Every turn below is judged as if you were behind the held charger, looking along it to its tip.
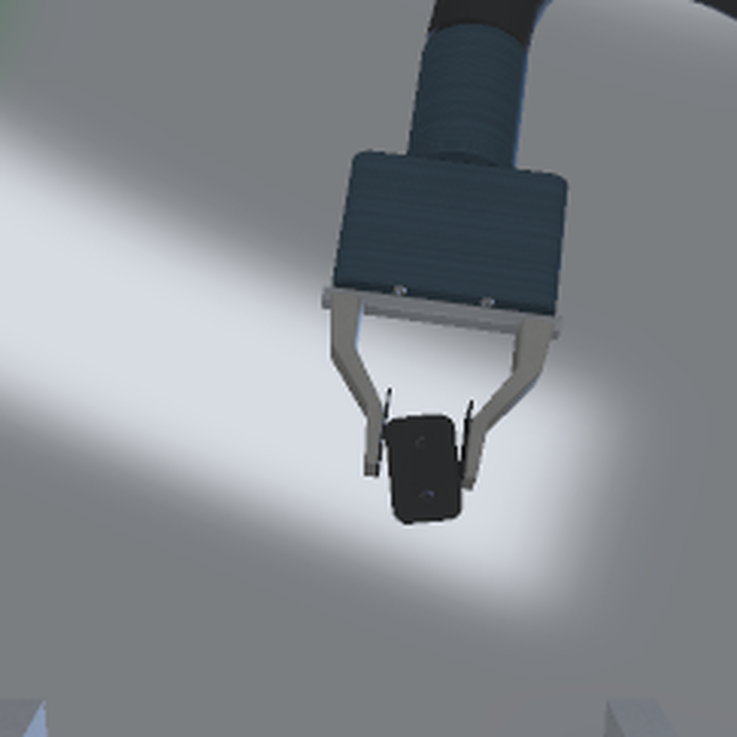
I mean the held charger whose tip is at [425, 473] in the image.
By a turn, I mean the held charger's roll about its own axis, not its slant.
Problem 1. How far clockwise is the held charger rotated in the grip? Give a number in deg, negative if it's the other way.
14
